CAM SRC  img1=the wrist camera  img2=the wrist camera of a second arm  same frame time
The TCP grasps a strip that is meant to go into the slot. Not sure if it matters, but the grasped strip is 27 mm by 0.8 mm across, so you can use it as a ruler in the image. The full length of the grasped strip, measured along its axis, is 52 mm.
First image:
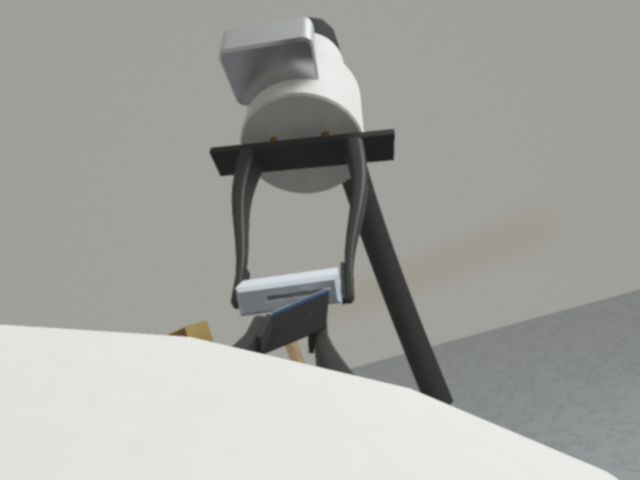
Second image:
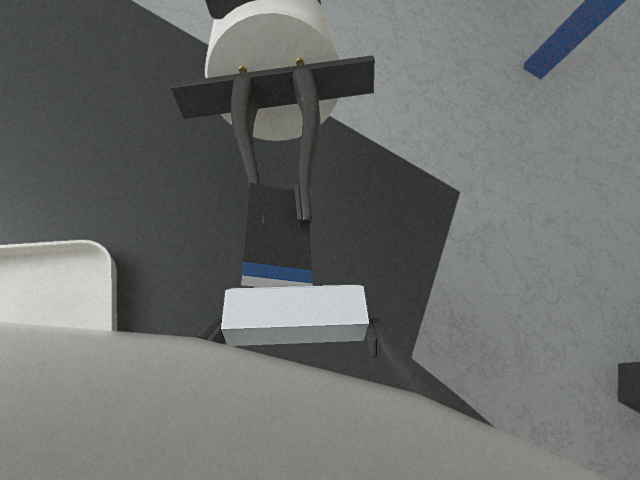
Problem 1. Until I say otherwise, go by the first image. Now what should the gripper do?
Twist the strip 15 degrees clockwise, as seen from its back end. Shift the strip 2.4 mm left and 0.6 mm toward the camera. Then push it straight in.
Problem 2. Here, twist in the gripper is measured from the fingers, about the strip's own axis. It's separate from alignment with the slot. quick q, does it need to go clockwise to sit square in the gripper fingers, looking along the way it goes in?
yes
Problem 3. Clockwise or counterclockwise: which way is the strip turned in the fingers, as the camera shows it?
counterclockwise
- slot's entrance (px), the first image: (297, 294)
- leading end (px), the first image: (301, 299)
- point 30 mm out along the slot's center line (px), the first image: (289, 317)
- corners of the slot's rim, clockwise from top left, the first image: (266, 296), (328, 288), (329, 292), (267, 301)
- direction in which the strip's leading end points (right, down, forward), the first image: [0.05, -0.10, 0.99]
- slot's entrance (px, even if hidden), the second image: (282, 293)
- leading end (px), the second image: (278, 289)
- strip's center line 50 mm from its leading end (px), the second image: (279, 192)
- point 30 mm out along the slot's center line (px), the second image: (283, 230)
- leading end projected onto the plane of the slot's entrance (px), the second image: (277, 296)
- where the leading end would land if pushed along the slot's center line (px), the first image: (302, 297)
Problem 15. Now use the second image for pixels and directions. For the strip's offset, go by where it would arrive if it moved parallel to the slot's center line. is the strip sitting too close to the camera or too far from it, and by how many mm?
too far from the camera, 1.7 mm
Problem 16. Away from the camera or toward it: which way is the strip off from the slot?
away
